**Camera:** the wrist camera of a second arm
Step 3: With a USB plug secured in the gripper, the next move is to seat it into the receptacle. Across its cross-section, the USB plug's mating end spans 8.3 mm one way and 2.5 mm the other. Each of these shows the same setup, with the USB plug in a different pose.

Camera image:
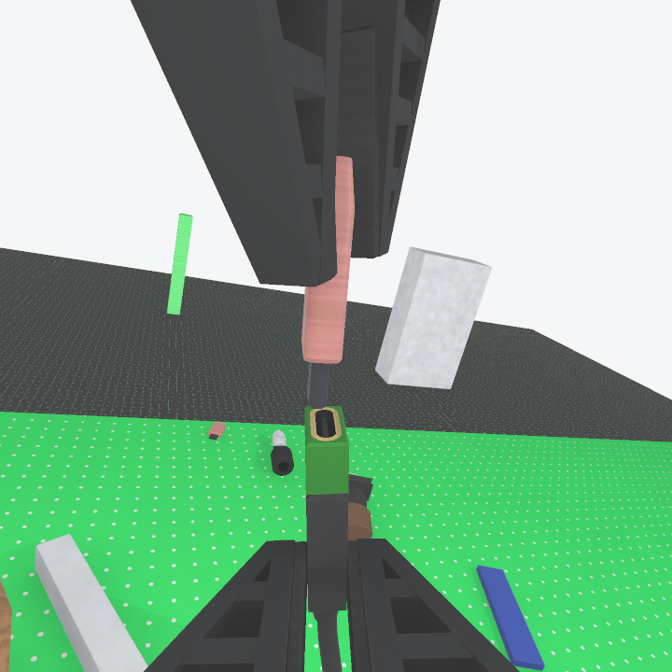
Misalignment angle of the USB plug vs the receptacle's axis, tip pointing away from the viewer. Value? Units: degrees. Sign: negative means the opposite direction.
-8
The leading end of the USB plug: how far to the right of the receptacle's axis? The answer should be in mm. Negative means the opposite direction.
-1.3
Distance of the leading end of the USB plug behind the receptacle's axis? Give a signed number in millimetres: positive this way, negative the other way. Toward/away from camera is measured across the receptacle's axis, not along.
-0.4
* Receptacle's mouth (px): [325, 423]

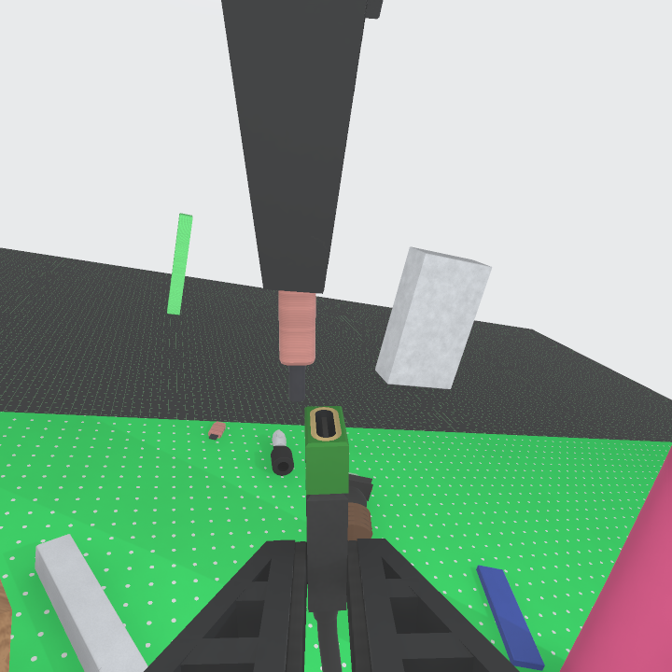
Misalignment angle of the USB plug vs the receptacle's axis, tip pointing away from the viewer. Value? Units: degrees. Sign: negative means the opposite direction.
0
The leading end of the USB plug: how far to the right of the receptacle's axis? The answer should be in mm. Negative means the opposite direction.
-4.3
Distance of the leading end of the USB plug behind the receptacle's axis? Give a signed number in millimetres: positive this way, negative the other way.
6.6
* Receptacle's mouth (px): [325, 423]

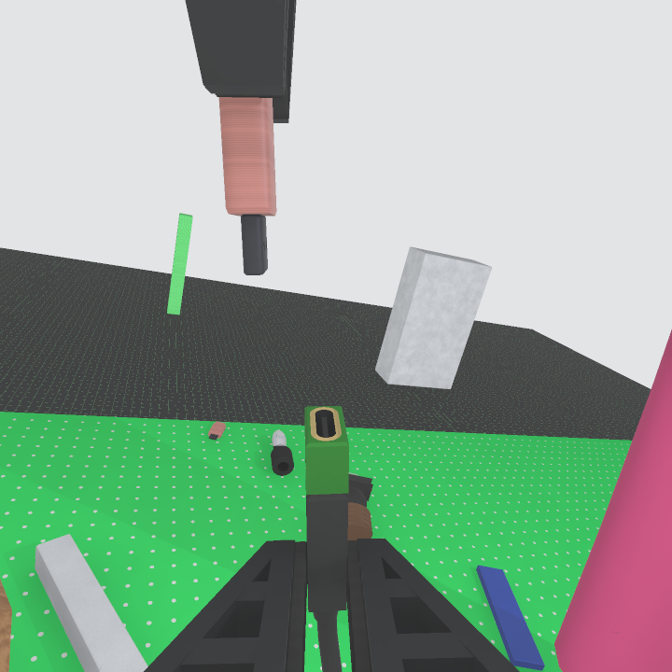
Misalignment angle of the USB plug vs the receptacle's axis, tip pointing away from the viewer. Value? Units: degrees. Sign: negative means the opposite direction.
-5
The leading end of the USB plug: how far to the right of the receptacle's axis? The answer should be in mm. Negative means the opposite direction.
-8.8
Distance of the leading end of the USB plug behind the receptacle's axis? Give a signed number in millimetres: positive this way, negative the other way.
-2.0
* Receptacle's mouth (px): [325, 423]

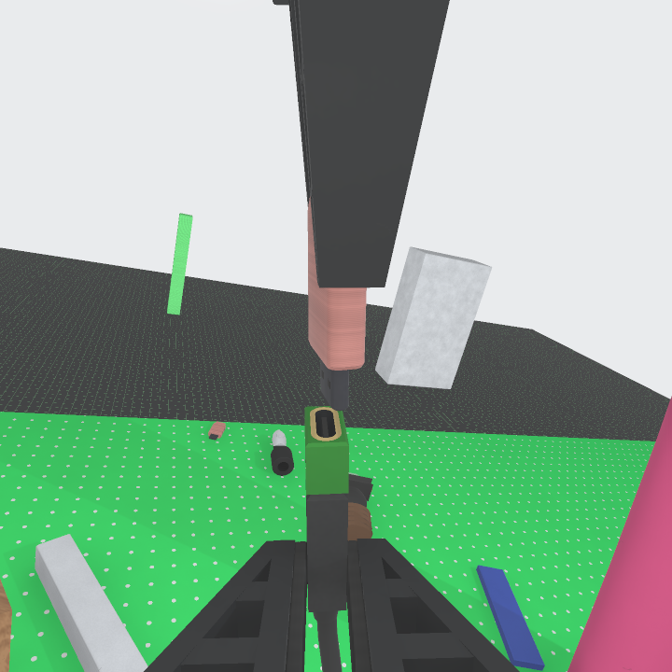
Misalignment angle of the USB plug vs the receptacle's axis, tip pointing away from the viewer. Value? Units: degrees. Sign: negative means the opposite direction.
-1
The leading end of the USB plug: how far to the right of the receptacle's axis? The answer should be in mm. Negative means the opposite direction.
1.3
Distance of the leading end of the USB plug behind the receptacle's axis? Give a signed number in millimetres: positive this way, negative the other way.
0.7
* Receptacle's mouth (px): [325, 423]

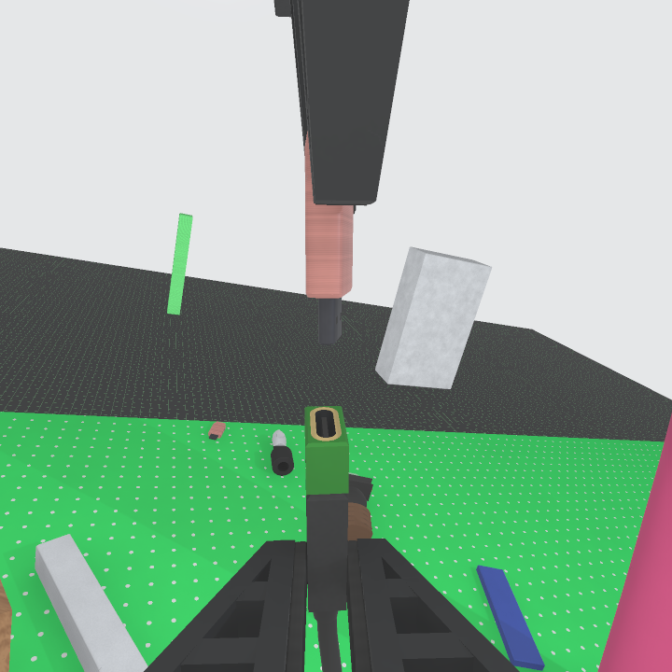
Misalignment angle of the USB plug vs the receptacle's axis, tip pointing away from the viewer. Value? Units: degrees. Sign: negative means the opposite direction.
-7
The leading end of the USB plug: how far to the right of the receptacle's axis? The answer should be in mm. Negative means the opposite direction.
0.8
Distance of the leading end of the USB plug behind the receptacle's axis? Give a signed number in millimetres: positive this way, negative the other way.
5.6
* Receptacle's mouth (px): [325, 423]

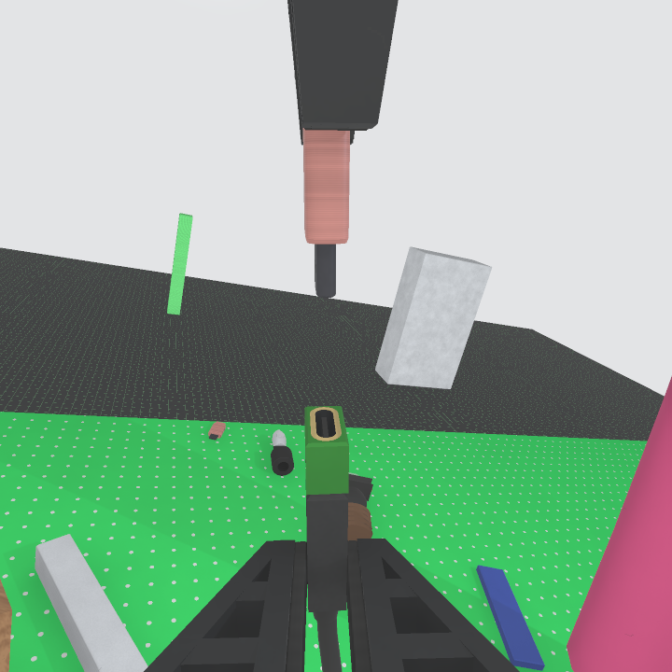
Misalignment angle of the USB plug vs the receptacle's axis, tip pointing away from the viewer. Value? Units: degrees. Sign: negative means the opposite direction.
0
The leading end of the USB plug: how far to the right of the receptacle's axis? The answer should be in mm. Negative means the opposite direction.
0.0
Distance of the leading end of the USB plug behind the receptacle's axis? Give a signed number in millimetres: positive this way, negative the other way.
0.0
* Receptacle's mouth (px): [325, 423]

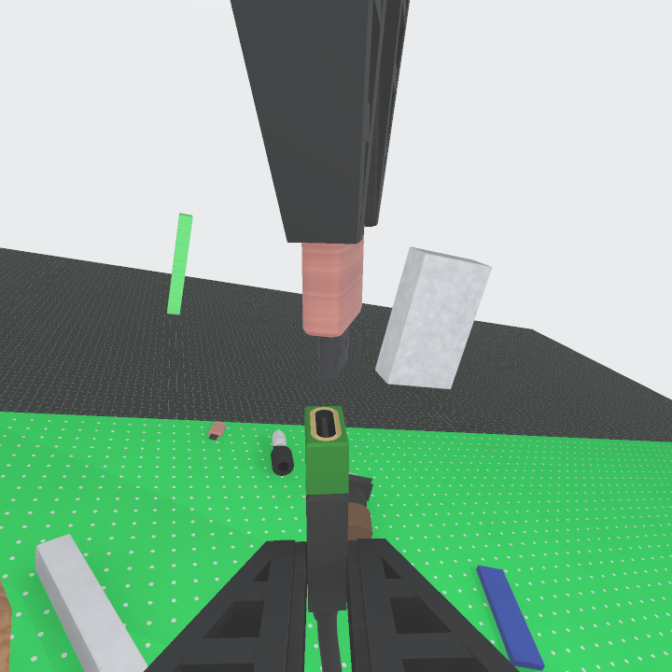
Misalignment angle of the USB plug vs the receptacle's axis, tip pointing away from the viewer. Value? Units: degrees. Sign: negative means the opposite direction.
2
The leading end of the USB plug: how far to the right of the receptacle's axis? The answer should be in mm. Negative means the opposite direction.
1.3
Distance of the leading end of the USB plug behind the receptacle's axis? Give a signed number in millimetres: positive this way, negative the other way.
0.0
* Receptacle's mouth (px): [325, 423]

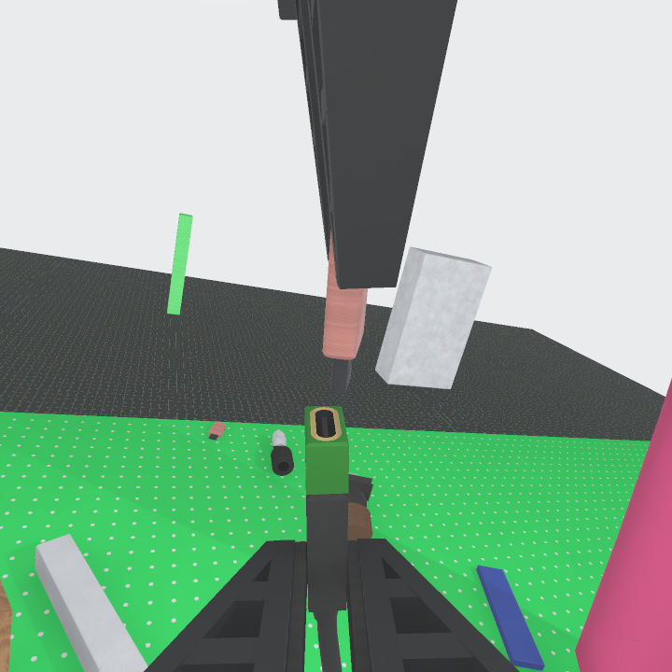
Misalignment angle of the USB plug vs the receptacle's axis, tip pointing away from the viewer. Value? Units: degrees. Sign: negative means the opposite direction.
1
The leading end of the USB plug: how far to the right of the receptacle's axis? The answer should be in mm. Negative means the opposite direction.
2.4
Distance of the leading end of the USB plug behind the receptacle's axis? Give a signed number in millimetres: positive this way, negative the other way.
9.2
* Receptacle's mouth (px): [325, 423]
